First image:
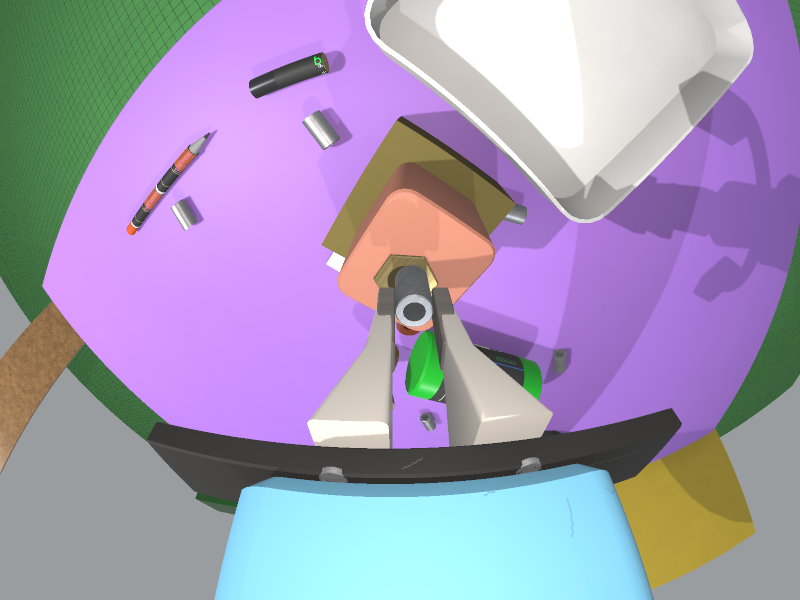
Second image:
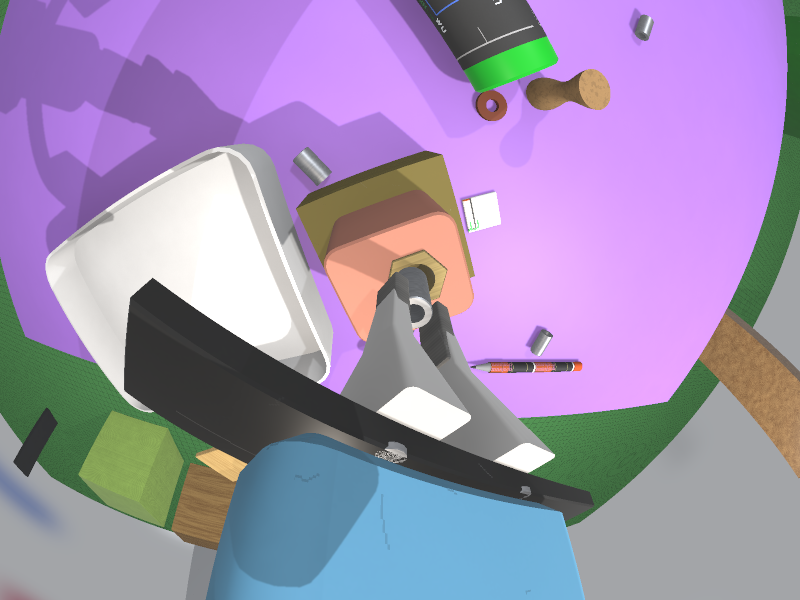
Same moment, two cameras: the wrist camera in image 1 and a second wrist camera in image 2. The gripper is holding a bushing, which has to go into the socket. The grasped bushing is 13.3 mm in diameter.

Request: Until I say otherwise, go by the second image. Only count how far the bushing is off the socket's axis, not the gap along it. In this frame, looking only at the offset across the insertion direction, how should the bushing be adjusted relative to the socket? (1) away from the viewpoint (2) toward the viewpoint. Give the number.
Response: 1
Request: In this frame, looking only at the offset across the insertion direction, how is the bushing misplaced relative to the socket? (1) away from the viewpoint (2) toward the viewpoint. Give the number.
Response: 2
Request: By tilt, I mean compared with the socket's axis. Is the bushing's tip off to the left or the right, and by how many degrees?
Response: The right, 6°
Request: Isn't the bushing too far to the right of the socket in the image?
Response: No
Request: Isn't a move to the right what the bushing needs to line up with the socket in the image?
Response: Yes
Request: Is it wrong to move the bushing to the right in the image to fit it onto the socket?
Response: No
